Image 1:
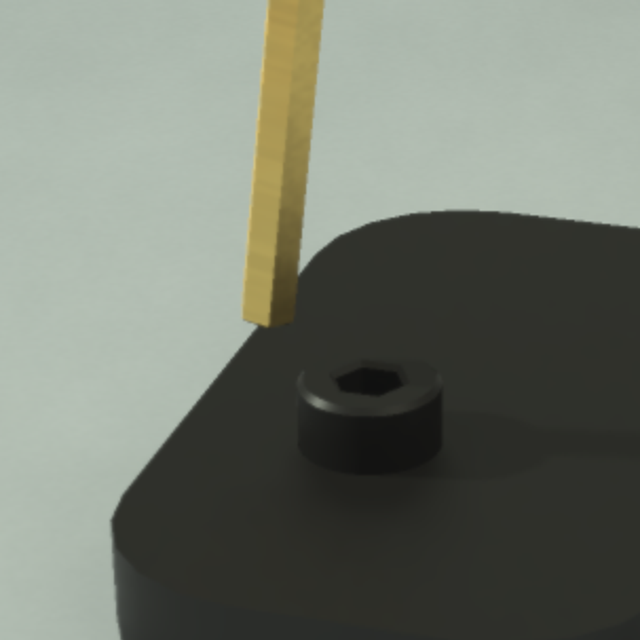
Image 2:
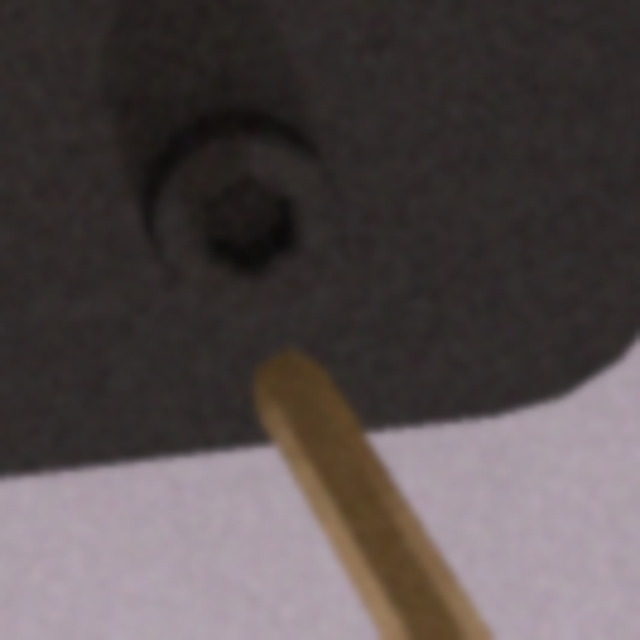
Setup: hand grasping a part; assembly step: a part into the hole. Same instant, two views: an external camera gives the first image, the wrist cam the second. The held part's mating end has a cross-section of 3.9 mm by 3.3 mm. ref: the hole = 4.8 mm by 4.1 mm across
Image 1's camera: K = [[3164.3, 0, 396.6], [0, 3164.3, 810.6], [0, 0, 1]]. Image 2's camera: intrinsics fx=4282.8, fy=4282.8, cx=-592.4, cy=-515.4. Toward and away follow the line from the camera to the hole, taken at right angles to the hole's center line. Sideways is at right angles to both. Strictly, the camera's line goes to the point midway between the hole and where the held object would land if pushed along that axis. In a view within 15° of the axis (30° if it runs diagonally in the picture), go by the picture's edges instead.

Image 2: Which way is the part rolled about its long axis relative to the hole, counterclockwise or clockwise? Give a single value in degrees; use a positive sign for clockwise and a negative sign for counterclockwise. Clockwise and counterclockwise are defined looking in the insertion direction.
+8
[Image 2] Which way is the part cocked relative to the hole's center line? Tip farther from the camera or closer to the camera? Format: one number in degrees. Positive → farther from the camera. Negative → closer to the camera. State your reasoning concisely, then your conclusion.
If it were straight, the part would be seen about 22° from end-on
It's seen about 16° from end-on
Its back end leans 22 - 16 = 6° closer to the camera, so its tip points farther from the camera
=> +6
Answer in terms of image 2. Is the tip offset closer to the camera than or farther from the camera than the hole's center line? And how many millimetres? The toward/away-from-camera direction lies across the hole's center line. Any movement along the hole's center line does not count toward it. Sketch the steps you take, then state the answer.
Image 2: tip at (288, 386), hole at (252, 229)
Image 1: tip at (267, 316), hole at (369, 377)
Let g be the gap along the axis, d the offset away from image 2's camera, and s the offset to the right in image 2
s ≈ -1.9 mm
In image 2 it looks 7.4 mm out along the axis: 0.35 g + 0.94 d + 0.01 s = 7.4
In image 1 it looks 4.0 mm out along the axis: 0.9 g - 0.01 d - 0.44 s = 4.0
Solving: g = 3.6 mm, d = 6.6 mm
=> 6.6 mm farther
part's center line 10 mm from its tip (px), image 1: (279, 174)
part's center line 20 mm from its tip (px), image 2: (353, 496)
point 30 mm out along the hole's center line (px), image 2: (370, 452)
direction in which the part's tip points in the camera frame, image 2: [0.06, -0.03, 1.00]
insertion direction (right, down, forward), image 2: [0.03, -0.14, 0.99]
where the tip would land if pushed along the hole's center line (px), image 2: (275, 361)
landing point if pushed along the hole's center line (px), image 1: (268, 367)
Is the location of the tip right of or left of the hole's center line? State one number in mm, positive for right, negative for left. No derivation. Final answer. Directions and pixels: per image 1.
-6.6
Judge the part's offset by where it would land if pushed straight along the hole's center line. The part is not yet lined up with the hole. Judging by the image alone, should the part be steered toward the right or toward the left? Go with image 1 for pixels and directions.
Toward the right
